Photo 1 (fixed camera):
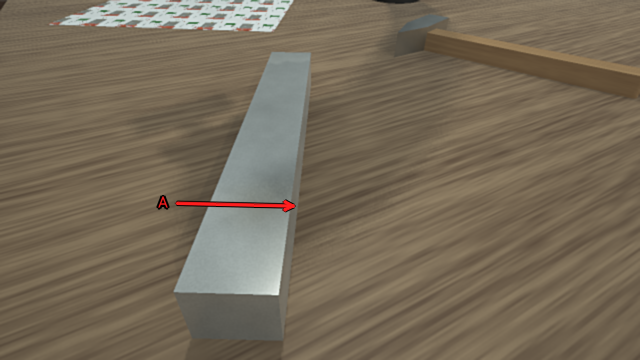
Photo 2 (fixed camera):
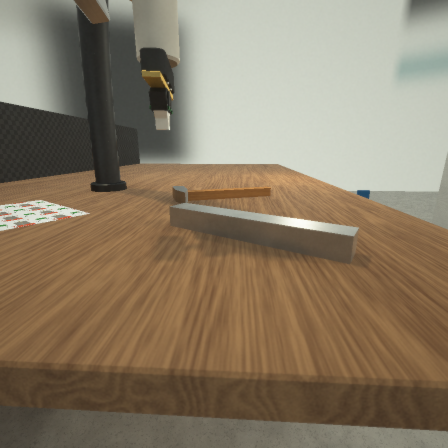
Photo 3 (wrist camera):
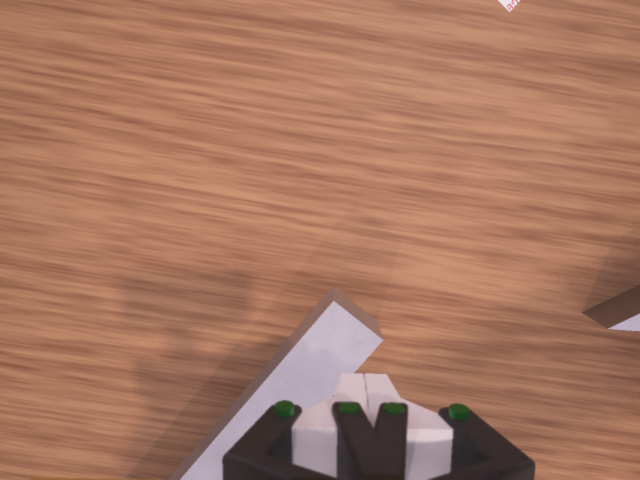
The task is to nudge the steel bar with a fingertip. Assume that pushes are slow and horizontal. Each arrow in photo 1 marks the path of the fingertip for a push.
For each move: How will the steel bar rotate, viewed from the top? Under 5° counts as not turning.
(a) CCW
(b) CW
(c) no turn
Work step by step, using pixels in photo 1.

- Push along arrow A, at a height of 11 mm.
Center of mass: (275, 138)
Path: (177, 203) to (292, 206)
Looking along the push, its line passes 57 mm right of the center of mass.
Pushing on the right turns it counterclockwise.
Answer: a
